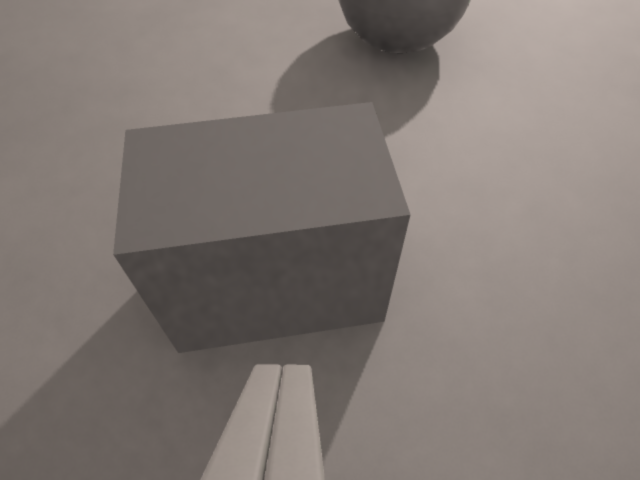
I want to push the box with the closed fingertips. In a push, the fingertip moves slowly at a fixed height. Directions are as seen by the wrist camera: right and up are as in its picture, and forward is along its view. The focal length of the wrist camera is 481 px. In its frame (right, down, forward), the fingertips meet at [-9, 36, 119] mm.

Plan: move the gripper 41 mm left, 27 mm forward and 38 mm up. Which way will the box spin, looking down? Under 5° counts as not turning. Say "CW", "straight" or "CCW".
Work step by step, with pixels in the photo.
The push goes from [283, 387] to [155, 233].
In the photo, it goes mostly up.
The center of mass is at [268, 235]. Projected to the push's height, it's at [263, 203].
The push's line passes left of the center of mass.
Pushing up, left of the center of mass, turns it clockwise.
Answer: CW
